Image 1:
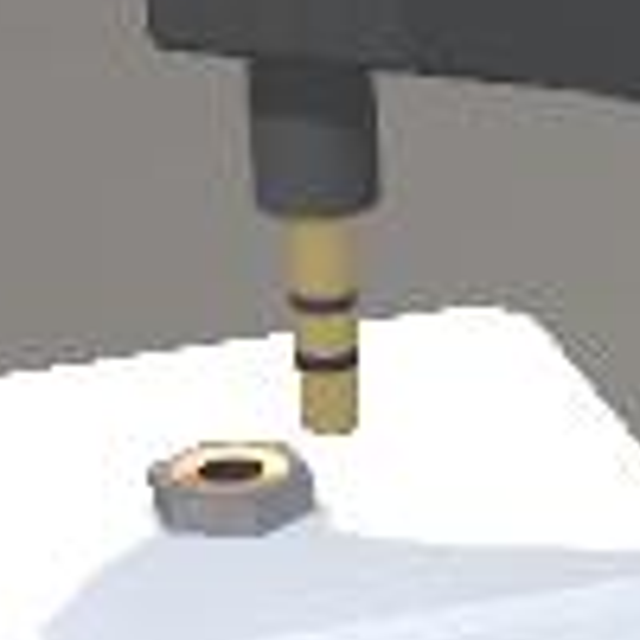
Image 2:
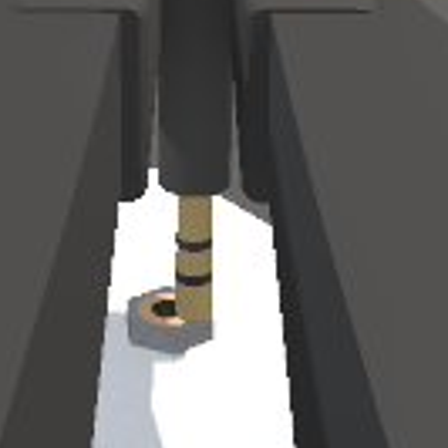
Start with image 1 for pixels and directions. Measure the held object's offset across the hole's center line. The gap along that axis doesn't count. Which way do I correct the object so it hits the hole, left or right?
left
